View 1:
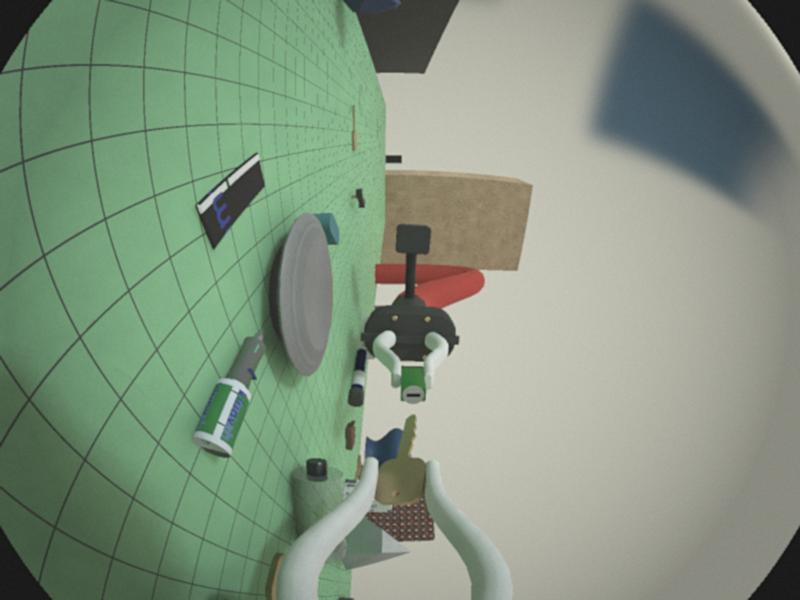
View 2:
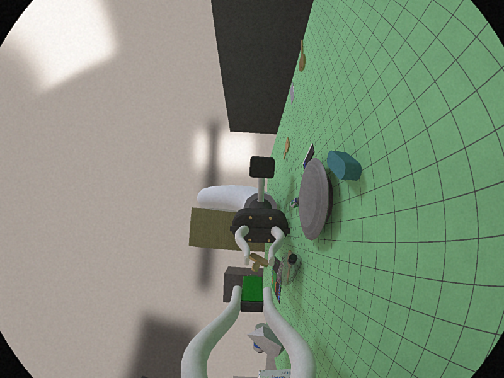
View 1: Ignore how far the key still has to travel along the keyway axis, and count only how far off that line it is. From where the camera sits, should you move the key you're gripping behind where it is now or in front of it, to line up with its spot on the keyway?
In front
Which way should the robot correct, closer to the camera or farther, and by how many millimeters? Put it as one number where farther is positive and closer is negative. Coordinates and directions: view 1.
-2.1 mm
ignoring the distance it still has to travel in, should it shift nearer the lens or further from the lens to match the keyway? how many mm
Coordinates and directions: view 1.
nearer the lens, 2.1 mm
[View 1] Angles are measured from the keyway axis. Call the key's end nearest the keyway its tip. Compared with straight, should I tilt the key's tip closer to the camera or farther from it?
Farther from the camera.
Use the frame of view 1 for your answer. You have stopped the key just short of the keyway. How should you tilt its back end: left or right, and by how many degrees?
Right, 11°
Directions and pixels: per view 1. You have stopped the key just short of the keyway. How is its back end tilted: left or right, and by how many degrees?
Left, 11°
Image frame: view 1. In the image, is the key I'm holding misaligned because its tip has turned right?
Yes
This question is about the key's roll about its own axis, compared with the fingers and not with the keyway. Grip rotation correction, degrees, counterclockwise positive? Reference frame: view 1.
-26°
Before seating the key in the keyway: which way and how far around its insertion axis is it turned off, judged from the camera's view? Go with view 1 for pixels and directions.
counterclockwise 25°
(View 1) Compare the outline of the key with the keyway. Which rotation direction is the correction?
Clockwise
